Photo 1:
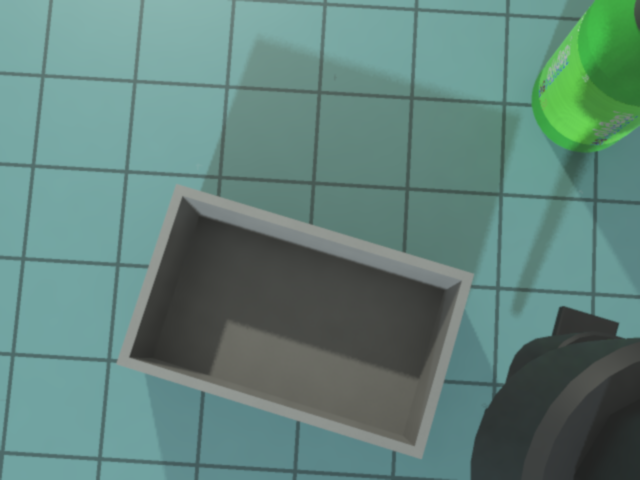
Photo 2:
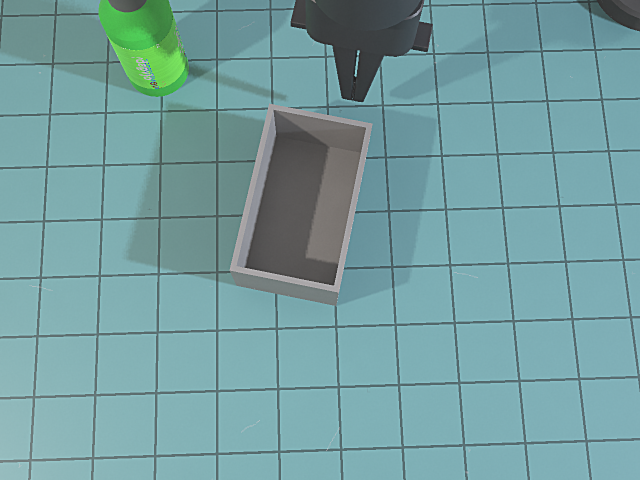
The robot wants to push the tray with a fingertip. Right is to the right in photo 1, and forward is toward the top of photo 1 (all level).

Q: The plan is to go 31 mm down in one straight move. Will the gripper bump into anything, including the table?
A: No.
